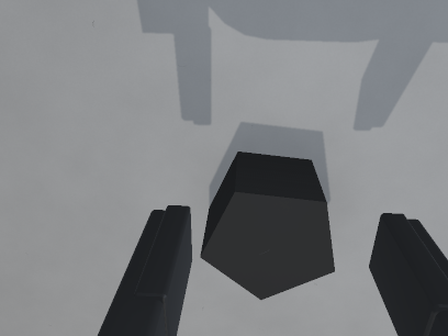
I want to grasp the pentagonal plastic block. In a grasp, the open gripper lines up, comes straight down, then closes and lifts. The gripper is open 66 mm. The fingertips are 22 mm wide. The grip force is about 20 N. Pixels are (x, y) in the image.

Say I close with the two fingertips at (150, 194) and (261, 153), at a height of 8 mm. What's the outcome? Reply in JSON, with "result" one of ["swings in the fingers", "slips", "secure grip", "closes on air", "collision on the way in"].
{"result": "collision on the way in"}
